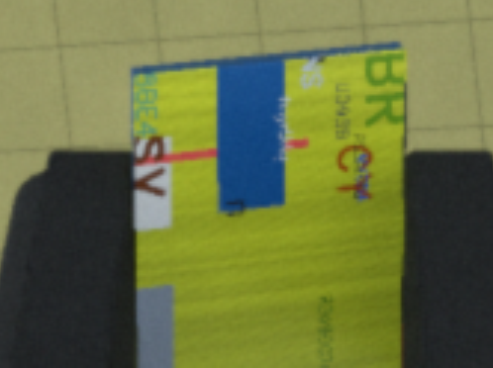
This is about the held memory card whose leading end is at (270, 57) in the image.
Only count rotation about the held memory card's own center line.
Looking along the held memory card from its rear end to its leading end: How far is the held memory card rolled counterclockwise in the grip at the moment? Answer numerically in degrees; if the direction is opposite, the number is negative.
-14
